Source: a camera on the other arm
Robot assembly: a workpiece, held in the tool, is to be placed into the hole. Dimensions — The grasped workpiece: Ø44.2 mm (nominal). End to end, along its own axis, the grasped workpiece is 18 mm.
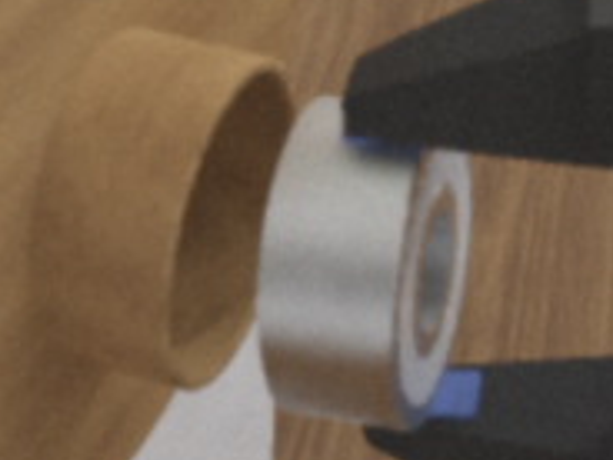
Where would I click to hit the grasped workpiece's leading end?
[311, 256]
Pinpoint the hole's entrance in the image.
[236, 229]
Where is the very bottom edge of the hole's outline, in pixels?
[197, 377]
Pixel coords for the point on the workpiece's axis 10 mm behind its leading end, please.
[379, 264]
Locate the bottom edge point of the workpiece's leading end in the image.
[289, 411]
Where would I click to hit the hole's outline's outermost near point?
[185, 215]
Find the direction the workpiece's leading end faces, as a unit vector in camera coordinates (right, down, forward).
[-0.93, -0.15, 0.34]
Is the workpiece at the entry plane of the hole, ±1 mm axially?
no
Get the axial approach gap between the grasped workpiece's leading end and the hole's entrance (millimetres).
13.1
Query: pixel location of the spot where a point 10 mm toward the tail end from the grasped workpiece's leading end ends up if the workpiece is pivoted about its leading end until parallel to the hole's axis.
[378, 274]
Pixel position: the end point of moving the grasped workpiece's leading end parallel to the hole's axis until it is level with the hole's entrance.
[226, 233]
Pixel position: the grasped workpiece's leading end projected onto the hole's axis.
[320, 251]
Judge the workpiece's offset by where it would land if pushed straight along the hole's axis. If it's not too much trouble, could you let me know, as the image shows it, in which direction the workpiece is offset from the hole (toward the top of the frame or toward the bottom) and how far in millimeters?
Toward the bottom of the frame, 1.0 mm
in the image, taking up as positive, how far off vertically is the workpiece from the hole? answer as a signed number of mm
-1.0 mm
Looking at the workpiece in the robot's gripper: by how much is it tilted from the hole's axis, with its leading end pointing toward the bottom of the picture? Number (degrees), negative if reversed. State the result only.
8
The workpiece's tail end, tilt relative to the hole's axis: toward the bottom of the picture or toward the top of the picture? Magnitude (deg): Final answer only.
8° up
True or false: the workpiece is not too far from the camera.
True
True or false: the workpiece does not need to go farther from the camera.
False
